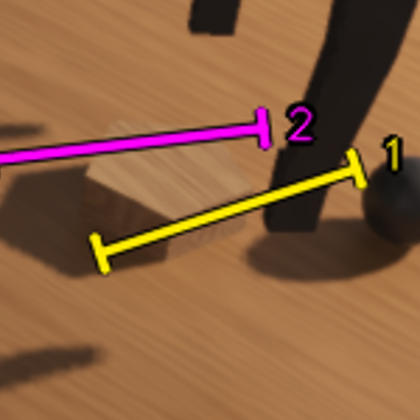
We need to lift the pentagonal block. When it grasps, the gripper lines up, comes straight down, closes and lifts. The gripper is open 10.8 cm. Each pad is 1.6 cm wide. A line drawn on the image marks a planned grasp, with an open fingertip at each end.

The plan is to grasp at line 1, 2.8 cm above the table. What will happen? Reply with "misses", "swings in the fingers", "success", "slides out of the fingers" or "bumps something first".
misses
